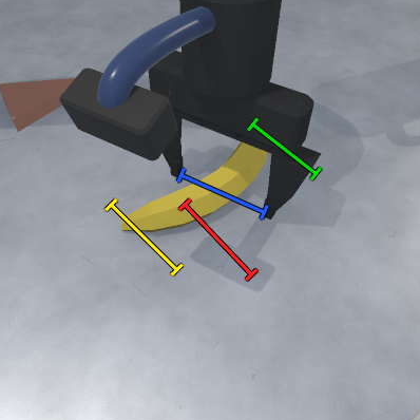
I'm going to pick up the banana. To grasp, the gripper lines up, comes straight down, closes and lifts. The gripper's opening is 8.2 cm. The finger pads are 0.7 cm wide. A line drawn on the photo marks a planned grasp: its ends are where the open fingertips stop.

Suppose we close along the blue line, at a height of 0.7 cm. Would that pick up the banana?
Yes.
